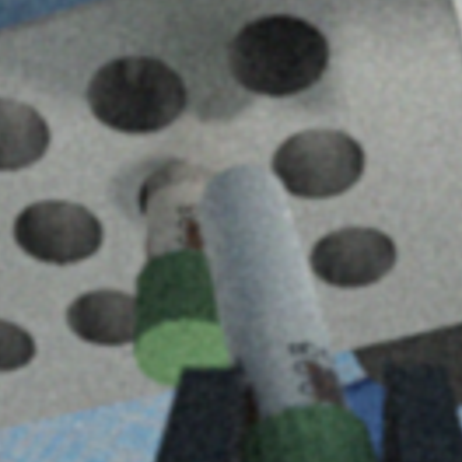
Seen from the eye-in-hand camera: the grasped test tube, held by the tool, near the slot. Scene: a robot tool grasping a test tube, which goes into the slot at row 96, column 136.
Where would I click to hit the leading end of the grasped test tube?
[240, 196]
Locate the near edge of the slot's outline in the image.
[134, 55]
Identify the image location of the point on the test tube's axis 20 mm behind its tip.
[272, 325]
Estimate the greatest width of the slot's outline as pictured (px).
101 px
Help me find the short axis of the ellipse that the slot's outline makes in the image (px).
80 px
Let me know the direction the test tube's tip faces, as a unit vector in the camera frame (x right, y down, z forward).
[-0.20, -0.63, 0.75]
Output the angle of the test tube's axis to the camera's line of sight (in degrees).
41 deg
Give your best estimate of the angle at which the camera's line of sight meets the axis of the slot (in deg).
38 deg
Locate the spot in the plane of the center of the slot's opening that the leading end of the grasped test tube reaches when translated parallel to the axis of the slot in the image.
[234, 97]
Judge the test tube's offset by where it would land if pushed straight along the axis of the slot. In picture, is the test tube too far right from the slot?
Yes
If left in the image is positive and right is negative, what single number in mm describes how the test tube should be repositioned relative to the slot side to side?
+11.9 mm
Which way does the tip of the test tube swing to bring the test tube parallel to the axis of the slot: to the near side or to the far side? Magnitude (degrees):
Near side, 3 deg
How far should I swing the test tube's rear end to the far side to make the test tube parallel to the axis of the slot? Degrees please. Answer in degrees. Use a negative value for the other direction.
3
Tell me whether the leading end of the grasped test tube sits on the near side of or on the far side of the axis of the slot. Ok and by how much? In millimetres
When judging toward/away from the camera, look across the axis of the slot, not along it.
Far side, 0.3 mm
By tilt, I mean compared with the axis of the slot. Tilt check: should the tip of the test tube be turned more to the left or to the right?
right
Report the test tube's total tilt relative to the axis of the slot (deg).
7 deg
